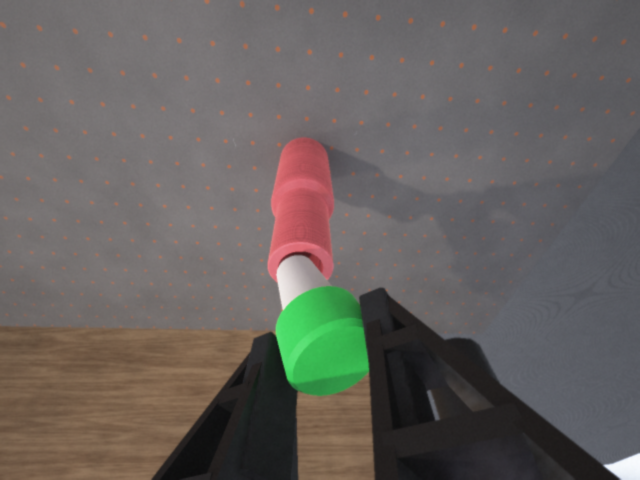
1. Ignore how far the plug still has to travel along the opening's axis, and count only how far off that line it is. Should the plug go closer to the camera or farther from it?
Farther

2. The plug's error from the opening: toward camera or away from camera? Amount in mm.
Toward camera, 4 mm.

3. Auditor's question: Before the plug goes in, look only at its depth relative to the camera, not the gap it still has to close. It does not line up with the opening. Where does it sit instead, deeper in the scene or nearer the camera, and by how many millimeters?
Nearer the camera, 4 mm

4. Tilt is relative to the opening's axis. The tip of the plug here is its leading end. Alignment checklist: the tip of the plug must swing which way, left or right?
right

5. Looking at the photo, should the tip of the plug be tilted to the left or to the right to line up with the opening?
To the right.

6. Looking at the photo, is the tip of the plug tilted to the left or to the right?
To the left.

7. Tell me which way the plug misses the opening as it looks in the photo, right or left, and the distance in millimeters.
Left, 1 millimeter

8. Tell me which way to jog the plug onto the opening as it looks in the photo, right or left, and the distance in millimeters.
Right, 1 millimeter

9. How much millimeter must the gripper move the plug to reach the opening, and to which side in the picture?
1 mm to the right

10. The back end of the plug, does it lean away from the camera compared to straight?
No

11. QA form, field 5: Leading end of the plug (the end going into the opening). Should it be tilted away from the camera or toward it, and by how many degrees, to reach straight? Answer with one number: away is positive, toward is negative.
-13°
